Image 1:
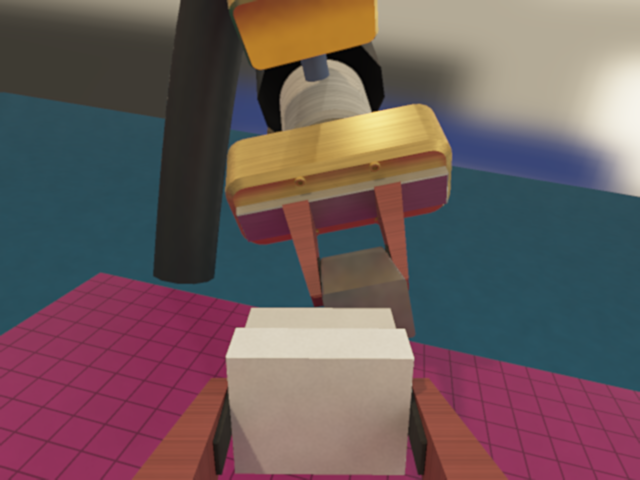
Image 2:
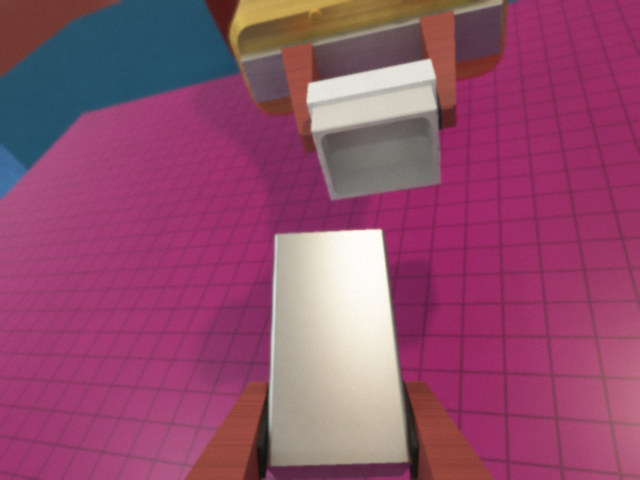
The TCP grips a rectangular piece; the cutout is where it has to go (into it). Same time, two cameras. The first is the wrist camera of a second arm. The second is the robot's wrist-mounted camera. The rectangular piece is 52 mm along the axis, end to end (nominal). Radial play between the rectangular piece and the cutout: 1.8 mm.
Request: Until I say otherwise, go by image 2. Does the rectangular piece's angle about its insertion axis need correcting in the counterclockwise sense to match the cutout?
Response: Yes.
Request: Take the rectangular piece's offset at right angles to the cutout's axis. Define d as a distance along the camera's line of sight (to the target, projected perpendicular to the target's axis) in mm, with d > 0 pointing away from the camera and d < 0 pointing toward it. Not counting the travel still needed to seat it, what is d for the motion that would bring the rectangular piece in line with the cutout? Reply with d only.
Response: -7.4
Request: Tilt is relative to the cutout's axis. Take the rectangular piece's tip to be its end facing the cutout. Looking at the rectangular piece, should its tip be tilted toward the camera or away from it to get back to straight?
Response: away
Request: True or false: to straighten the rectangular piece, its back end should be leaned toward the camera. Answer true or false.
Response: true
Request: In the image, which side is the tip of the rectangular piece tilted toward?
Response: Left
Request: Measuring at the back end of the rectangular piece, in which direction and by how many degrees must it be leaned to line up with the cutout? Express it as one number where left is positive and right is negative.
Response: +2°
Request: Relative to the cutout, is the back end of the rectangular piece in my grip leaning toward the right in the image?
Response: Yes
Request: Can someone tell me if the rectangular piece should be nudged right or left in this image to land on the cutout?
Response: It should be nudged right.
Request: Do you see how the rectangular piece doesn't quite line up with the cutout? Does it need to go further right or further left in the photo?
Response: It needs to go further right.
